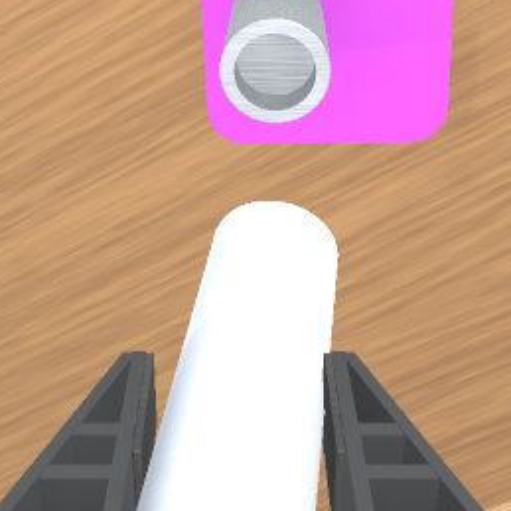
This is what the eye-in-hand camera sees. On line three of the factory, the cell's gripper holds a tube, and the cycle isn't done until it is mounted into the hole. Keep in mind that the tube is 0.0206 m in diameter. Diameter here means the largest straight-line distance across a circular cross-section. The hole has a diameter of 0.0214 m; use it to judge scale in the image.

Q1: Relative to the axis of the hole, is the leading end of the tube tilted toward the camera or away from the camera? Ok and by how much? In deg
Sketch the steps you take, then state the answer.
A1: If it were straight, the tube would be seen about 32° from end-on
It's seen about 42° from end-on
Its back end leans 42 - 32 = 10° away from the camera, so its leading end points toward the camera
Answer: 10° toward

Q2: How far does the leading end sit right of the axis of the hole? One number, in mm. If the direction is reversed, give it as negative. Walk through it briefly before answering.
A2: Leading end at [275, 251], hole at [275, 72]
Gap along the axis ≈ 84.7 mm
Pushed straight in, it lands at [279, 73]
Its miss has a component of 4.1 px right
Scale that way ≈ 3.85 px/mm
Offset = 4.1 / 3.85 = 1.1 mm
Answer: 1.1

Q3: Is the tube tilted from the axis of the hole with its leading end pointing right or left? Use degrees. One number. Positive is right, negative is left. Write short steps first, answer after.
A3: Leading end at [275, 251]
30 mm back along its center line: [246, 404]
If it were straight, that would be at [272, 376]
The difference has a component of 24.7 px left
At about 7.59 px/mm, that's 24.7 / 7.59 = 3.3 mm
Its back end leans asin(3.3 / 30) = 6° that way, so its leading end points right
Answer: 6

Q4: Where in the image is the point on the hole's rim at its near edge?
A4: [276, 33]

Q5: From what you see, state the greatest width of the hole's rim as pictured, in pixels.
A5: 82

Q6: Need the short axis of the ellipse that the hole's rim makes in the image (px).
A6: 77

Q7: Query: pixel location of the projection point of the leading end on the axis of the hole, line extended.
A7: [268, 249]
